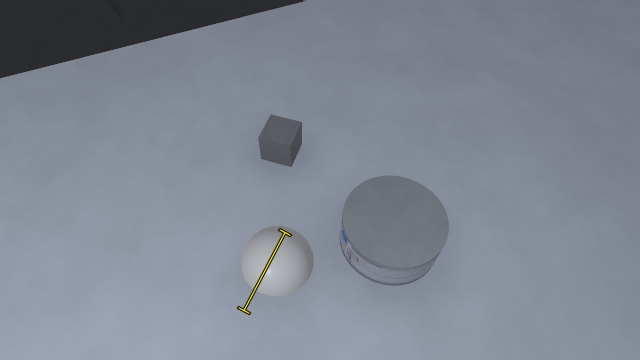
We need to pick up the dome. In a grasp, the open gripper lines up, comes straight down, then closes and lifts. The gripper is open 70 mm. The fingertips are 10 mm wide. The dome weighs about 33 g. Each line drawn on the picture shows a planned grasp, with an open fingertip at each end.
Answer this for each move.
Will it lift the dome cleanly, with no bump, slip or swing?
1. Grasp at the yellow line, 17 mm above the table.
No
